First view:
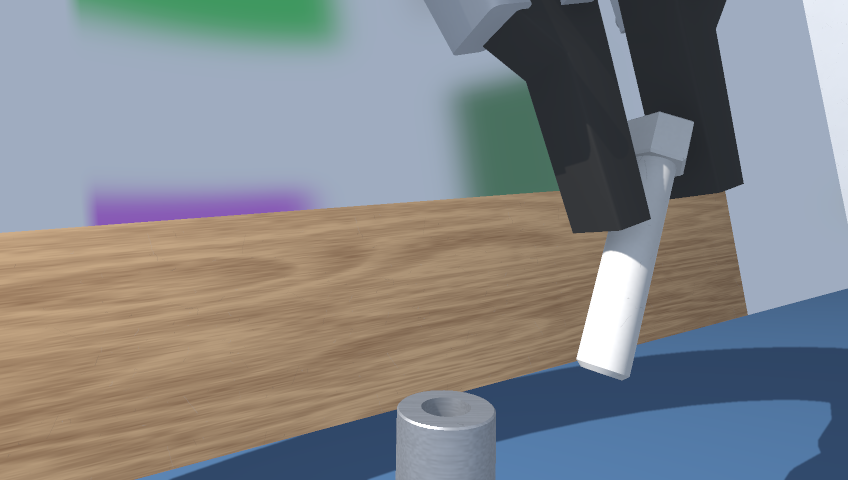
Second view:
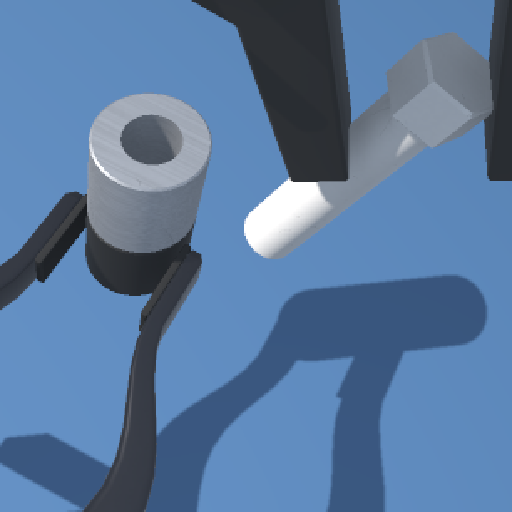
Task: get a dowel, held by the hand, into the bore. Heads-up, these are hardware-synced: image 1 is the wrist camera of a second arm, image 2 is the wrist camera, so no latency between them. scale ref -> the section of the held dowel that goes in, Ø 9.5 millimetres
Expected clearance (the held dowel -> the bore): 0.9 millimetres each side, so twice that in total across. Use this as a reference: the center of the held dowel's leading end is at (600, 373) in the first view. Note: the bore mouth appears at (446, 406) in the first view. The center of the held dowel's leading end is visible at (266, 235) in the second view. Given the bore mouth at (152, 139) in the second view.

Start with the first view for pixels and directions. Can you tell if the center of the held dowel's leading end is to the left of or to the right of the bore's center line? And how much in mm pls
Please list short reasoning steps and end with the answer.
Leading end at (600, 373), bore at (446, 406)
Gap along the axis ≈ 12.4 mm
Pushed straight in, it lands at (601, 439)
Its miss has a component of 154.9 px right
Scale that way ≈ 4.94 px/mm
Offset = 154.9 / 4.94 = 31.4 mm
So: 31.4 mm right
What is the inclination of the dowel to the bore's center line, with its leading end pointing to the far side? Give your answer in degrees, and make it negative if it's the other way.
-11
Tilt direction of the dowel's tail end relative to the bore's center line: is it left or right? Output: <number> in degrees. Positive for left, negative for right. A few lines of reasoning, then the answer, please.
Leading end at (600, 373)
50 mm back along its center line: (655, 140)
If it were straight, that would be at (599, 117)
The difference has a component of 69.5 px right
At about 5.34 px/mm, that's 69.5 / 5.34 = 13.0 mm
Its tail end leans asin(13.0 / 50) = 15° that way, so its leading end points left
So: -15
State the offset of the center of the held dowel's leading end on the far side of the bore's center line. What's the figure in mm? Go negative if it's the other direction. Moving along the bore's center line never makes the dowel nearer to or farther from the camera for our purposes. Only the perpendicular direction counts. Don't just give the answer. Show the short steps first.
The first view: leading end at (600, 373), bore at (446, 406)
The second view: leading end at (266, 235), bore at (152, 139)
Let g be the gap along the axis, d the offset away from the first view's camera, and s the offset to the right in the first view
s ≈ 31.4 mm
In the first view it looks 7.0 mm out along the axis: 0.94 g + 0.35 d - 0.06 s = 7.0
In the second view it looks 20.5 mm across the axis (right is positive): 0.6 d + 0.8 s = 20.5
Solving: g = 12.3 mm, d = -7.7 mm
So: -7.7
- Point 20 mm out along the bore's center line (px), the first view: (447, 318)
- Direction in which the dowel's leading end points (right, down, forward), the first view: [-0.31, 0.94, -0.17]
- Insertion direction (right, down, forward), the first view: [-0.02, 1.00, -0.05]
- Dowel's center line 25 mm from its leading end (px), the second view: (347, 168)
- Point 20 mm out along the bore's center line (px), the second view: (160, 76)
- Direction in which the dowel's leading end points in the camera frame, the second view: [-0.61, 0.49, 0.62]
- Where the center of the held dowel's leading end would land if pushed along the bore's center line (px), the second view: (254, 267)
